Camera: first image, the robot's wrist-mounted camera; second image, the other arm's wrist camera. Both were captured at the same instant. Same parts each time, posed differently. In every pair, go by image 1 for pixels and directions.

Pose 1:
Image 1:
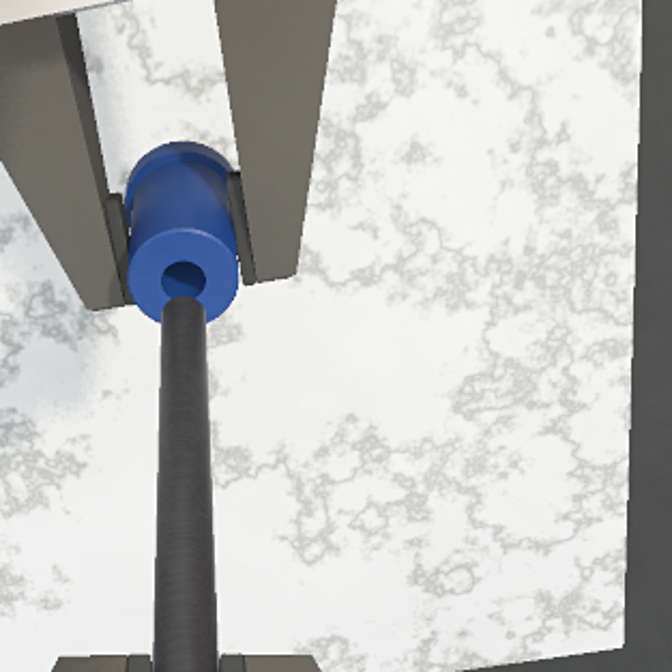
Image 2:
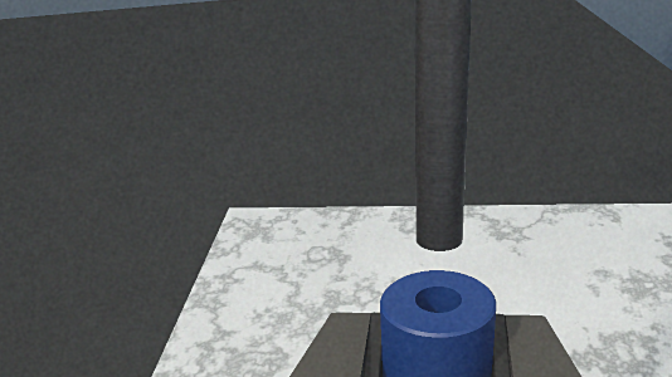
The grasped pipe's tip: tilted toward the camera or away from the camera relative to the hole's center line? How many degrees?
0°

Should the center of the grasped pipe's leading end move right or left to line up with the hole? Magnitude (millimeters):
0 mm

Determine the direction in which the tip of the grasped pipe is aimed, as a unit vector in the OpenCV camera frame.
[0.00, -0.67, 0.74]

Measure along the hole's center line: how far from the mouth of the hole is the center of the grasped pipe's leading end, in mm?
10 mm

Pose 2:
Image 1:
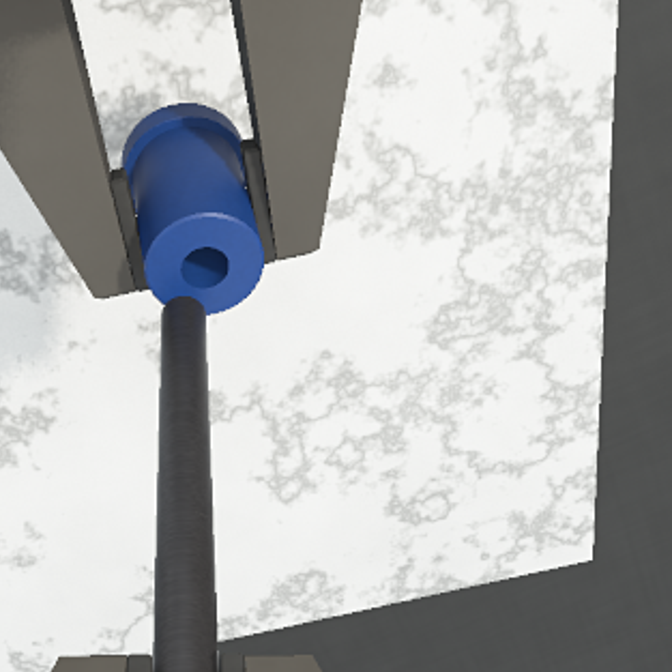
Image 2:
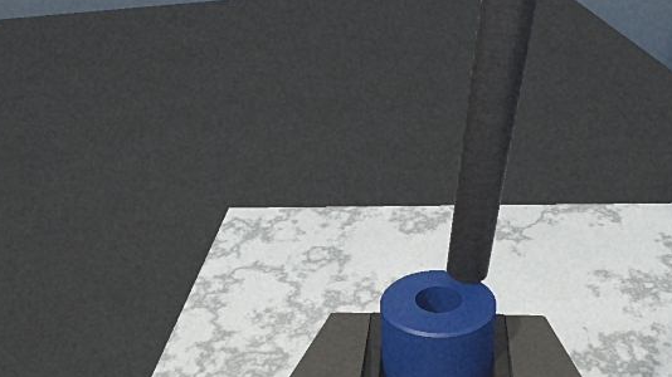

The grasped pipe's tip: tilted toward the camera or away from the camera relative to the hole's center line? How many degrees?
7° away

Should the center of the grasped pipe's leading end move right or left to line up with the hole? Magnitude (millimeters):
4 mm right

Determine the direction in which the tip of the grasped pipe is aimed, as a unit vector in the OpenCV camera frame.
[0.00, -0.67, 0.74]

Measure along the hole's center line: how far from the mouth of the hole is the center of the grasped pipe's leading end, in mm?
1 mm

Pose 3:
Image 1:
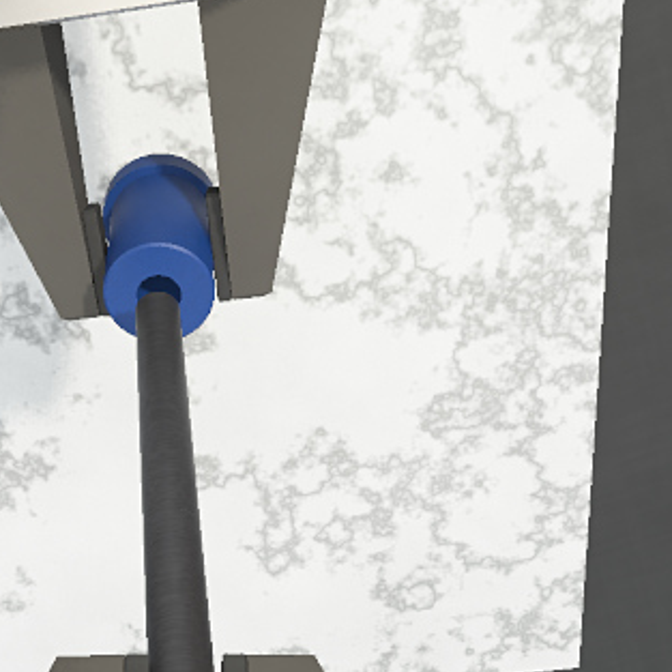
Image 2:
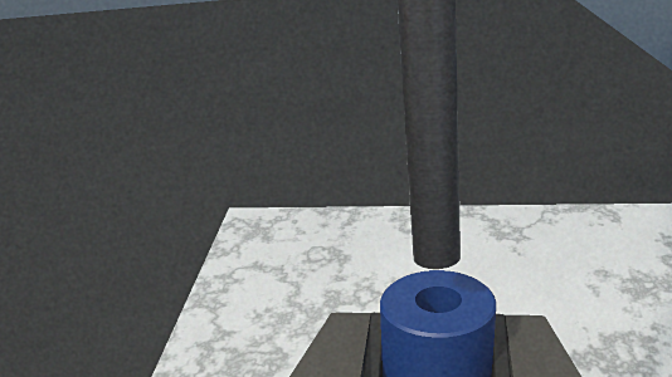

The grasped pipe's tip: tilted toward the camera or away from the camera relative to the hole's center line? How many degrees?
1° toward

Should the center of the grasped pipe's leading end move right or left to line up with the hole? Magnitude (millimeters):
0 mm

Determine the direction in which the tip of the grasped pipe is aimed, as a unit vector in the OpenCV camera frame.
[-0.05, -0.68, 0.73]

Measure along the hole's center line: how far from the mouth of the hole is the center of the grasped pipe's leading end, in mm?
9 mm
